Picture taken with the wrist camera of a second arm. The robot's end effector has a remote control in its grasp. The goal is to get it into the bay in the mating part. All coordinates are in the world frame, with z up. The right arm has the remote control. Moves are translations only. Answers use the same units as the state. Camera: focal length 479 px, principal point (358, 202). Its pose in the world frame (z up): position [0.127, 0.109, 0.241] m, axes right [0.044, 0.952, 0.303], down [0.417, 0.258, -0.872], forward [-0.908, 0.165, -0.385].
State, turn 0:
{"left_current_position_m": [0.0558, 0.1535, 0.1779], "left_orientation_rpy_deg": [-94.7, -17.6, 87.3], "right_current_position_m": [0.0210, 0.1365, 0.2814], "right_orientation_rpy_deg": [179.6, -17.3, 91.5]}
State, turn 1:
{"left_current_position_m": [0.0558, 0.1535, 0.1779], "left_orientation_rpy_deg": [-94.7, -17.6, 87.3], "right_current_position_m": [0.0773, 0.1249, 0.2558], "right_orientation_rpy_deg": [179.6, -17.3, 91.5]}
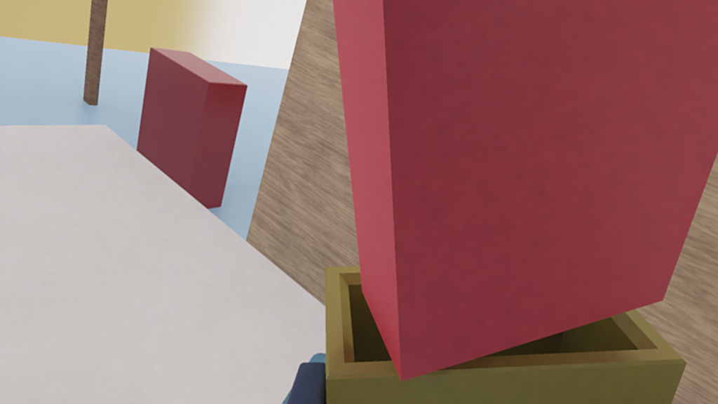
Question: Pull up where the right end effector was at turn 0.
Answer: [0.0210, 0.1365, 0.2814]
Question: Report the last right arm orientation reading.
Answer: [179.6, -17.3, 91.5]
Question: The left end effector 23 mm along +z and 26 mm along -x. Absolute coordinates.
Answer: [0.0298, 0.1535, 0.2009]
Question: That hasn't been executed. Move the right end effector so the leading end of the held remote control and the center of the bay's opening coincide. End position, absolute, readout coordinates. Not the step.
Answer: [0.0735, 0.1238, 0.2513]
